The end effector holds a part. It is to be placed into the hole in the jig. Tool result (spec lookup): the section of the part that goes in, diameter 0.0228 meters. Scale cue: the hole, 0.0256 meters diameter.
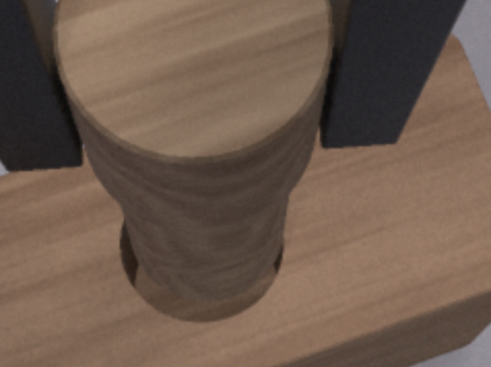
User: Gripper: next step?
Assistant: It's lined up and straight, so guide it straight in.
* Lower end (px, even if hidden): (207, 230)
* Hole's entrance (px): (201, 242)
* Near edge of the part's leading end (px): (212, 291)
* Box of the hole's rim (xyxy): [120, 164, 283, 322]
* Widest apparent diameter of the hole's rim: 164 px
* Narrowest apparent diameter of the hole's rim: 157 px
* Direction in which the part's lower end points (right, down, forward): [-0.01, 0.20, 0.98]
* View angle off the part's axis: 17°
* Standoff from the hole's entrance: 7.3 mm
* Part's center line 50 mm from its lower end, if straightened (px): (196, 97)
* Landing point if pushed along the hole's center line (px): (208, 244)
